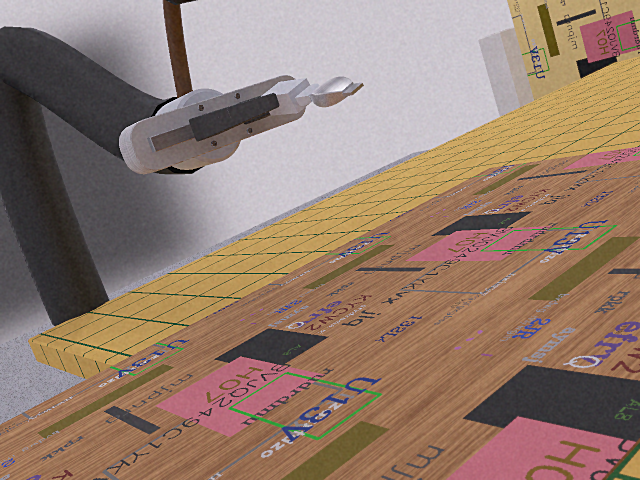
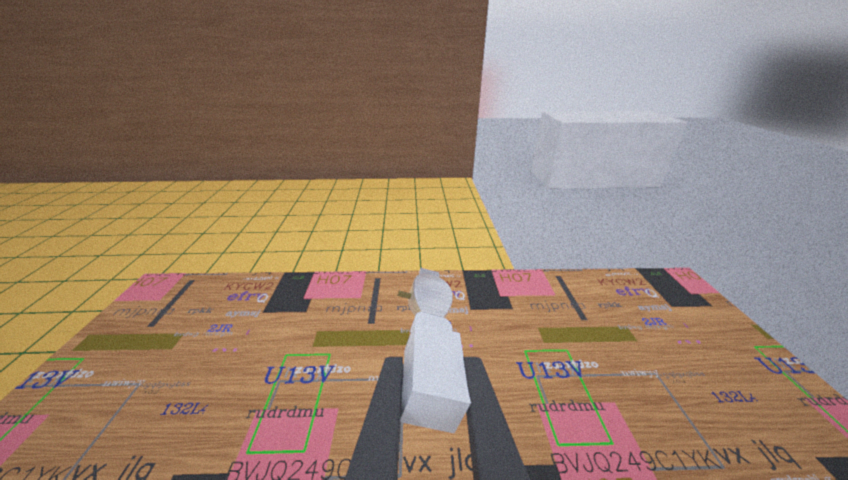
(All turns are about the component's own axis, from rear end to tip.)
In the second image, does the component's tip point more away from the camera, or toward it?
Away
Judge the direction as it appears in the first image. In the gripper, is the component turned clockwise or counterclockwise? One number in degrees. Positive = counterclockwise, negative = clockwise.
+17
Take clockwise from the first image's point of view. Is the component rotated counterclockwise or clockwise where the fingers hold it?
Counterclockwise
